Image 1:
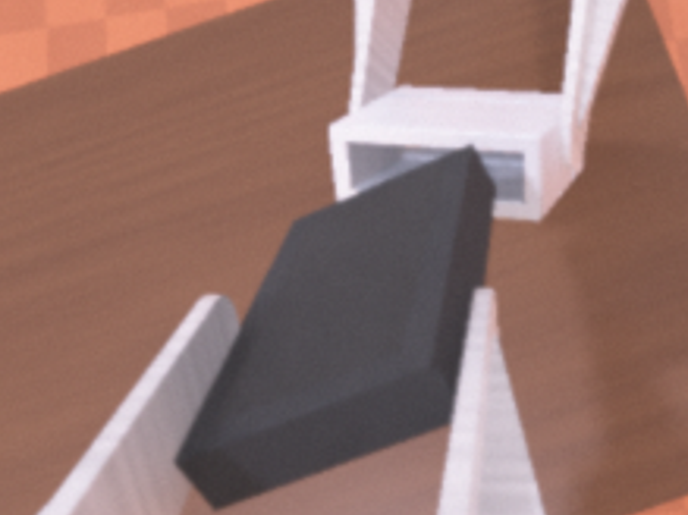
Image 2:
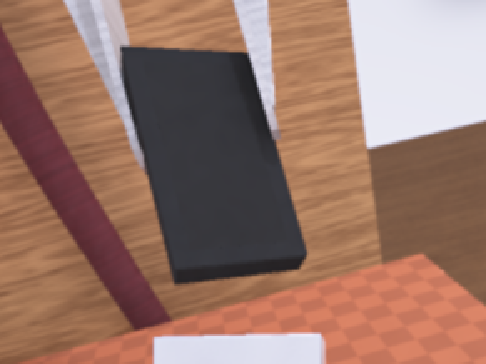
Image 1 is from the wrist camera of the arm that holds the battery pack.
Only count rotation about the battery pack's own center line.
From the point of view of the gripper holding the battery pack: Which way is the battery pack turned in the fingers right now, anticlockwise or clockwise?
anticlockwise
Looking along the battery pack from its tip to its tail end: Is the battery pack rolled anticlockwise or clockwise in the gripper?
clockwise
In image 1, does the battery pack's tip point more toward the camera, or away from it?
away
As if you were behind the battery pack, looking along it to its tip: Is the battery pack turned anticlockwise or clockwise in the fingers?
anticlockwise
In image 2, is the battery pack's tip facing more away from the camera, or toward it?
toward
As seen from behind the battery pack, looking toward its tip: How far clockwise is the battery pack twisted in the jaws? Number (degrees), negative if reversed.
-23
